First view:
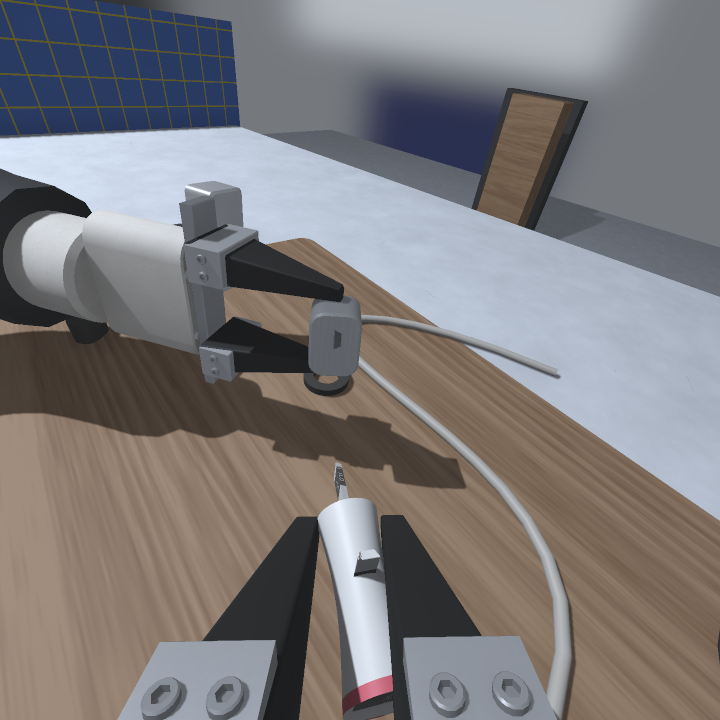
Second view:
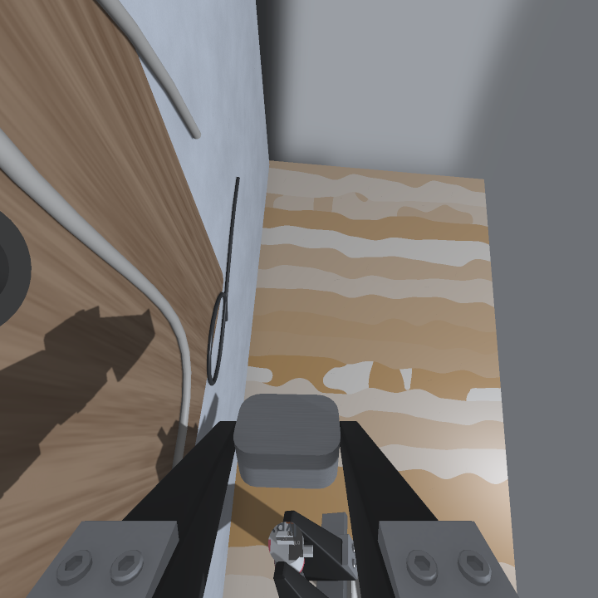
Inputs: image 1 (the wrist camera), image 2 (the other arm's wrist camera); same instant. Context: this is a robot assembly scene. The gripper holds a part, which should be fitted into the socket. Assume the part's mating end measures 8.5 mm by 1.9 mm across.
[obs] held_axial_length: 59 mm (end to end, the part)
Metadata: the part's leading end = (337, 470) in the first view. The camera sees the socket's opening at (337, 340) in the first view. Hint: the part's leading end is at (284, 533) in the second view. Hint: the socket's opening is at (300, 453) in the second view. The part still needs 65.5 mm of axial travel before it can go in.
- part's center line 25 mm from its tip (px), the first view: (352, 544)
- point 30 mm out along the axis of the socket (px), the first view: (337, 381)
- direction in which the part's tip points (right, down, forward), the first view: [-0.21, -0.58, 0.79]
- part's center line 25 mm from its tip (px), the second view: (286, 546)
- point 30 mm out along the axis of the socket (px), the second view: (300, 496)
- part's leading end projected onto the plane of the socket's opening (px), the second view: (278, 450)
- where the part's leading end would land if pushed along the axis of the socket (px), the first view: (338, 355)
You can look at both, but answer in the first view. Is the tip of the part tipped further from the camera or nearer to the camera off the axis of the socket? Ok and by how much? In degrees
0°
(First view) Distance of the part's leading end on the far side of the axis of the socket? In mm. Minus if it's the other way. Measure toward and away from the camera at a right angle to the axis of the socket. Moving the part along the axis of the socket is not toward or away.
+8
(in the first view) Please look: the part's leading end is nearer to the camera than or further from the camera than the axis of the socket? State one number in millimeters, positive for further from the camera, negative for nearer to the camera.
+8
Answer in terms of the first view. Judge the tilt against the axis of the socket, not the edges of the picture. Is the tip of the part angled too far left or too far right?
Too far left
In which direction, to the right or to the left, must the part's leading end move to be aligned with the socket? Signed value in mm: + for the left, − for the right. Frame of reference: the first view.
0
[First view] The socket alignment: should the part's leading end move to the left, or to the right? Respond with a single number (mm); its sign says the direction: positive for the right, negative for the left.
0
